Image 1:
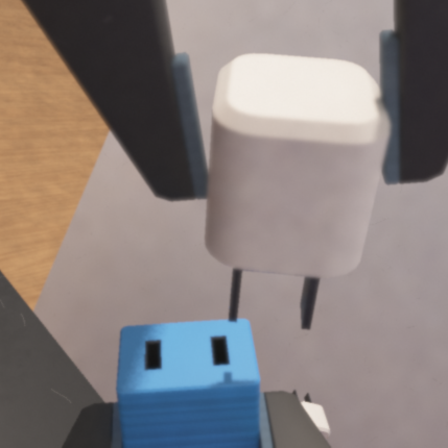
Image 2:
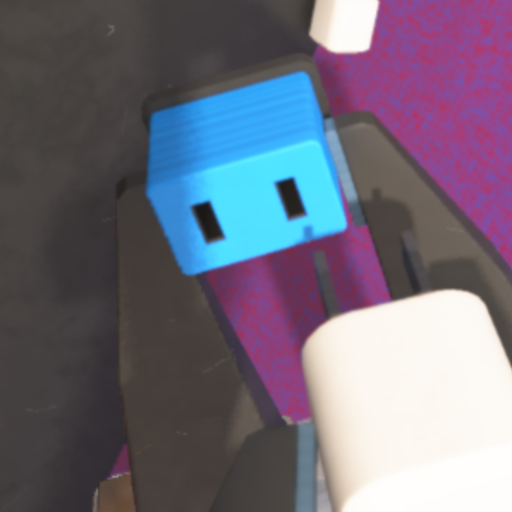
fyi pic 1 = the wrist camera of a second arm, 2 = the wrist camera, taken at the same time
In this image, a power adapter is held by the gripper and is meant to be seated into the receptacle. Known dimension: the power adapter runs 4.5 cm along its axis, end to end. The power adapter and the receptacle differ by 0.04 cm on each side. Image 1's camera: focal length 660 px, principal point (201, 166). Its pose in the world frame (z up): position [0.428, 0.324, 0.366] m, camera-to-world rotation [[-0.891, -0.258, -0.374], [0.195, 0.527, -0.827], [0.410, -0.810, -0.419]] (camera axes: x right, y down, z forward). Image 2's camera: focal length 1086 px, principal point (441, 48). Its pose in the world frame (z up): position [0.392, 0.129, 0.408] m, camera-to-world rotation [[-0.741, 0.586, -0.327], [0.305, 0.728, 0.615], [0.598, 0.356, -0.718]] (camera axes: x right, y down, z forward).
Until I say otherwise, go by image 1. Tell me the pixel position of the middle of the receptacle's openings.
(186, 352)
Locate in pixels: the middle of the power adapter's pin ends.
(268, 314)
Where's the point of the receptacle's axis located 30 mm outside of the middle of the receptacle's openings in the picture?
(179, 218)
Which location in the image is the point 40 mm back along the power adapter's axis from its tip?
(296, 115)
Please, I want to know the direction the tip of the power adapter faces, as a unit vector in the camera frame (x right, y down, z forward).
[-0.05, 0.84, 0.54]
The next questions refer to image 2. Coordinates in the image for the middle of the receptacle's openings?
(249, 211)
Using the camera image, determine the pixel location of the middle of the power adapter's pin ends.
(363, 254)
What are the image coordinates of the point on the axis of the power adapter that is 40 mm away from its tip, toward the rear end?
(440, 501)
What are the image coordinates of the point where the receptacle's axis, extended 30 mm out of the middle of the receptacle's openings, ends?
(259, 360)
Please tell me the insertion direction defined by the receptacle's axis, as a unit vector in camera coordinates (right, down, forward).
[-0.19, -0.50, 0.84]
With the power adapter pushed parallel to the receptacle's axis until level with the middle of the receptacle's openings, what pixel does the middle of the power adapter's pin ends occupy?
(353, 204)
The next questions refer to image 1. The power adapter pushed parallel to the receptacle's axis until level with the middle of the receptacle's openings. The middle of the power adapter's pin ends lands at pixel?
(267, 363)
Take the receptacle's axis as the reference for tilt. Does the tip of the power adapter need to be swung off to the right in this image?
Yes.
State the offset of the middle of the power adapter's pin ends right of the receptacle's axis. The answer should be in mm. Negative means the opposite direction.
+15.3
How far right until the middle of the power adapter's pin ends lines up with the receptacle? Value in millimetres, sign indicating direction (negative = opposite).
-15.3
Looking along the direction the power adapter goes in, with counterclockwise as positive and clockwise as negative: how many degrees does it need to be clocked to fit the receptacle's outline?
9°
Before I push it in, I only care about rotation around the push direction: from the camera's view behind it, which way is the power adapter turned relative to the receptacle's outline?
Clockwise
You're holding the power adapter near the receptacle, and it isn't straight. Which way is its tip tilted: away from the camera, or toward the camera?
away
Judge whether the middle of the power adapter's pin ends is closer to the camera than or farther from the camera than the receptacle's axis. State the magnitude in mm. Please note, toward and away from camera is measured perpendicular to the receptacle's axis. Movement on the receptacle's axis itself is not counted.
Closer, 3.0 mm
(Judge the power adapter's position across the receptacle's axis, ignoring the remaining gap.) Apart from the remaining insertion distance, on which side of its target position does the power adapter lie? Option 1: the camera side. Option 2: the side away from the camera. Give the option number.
1
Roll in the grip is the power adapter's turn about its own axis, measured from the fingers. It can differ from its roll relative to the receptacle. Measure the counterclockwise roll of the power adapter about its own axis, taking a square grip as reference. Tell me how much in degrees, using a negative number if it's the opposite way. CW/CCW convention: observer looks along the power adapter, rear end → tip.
-1
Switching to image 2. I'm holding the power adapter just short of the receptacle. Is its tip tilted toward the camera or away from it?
Toward the camera.
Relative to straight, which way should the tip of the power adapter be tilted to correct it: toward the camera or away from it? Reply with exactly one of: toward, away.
away
